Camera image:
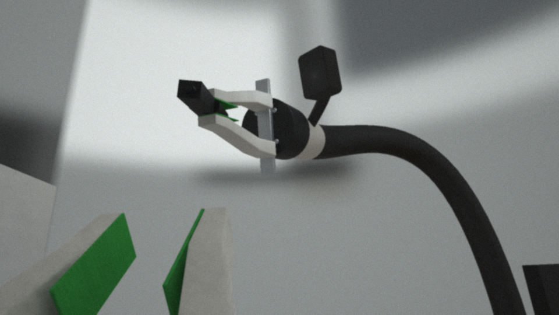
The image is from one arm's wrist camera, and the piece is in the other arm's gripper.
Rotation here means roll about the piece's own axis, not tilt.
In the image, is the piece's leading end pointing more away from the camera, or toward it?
Toward
